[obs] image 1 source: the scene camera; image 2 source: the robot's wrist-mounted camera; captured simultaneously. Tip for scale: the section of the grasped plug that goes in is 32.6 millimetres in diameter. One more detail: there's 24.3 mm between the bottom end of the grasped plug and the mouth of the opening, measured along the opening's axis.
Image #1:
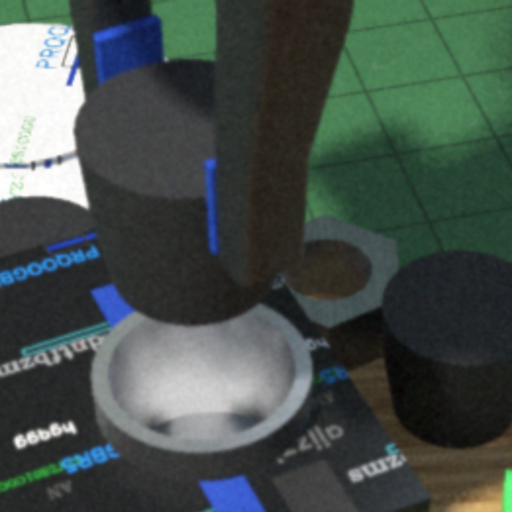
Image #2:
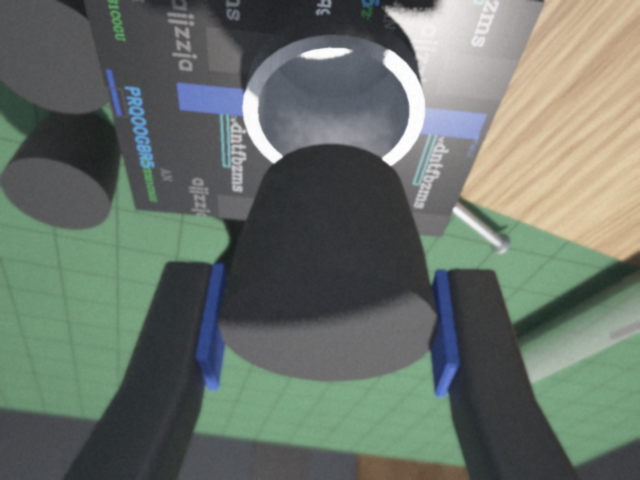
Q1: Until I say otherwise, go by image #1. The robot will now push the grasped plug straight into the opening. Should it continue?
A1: Yes. It's lined up and straight, so push it straight in.
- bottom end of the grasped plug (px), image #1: (194, 268)
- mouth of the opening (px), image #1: (202, 369)
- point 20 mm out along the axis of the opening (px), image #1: (196, 287)
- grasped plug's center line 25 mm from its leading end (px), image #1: (187, 148)
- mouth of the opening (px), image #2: (333, 117)
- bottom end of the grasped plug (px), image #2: (331, 198)
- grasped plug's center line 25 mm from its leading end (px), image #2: (328, 310)
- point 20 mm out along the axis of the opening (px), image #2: (331, 182)
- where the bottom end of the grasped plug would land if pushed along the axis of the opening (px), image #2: (333, 117)
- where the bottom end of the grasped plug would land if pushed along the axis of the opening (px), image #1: (201, 369)
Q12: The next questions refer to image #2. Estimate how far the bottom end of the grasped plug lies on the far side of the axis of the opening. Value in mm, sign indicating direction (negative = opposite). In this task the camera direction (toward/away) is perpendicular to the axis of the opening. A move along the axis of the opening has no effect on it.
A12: 0.1
